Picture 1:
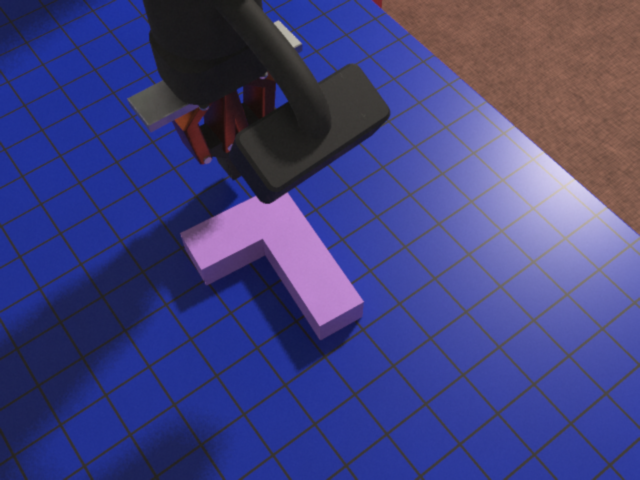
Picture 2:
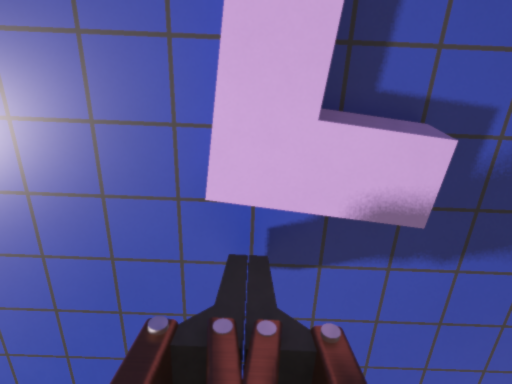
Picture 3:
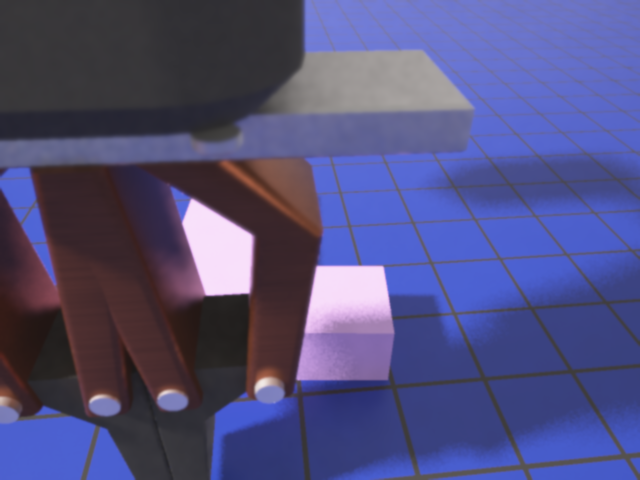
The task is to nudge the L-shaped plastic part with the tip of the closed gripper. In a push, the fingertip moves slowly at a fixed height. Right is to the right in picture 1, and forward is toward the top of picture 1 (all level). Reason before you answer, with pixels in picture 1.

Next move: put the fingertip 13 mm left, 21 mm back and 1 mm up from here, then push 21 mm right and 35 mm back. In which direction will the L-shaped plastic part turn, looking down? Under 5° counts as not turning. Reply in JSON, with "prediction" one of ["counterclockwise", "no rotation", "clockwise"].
Center of mass: (276, 254)
Path: (210, 195) to (243, 247)
Looking along the push, its line passes 14 mm right of the center of mass.
Pushing on the right turns it counterclockwise.
Answer: {"prediction": "counterclockwise"}
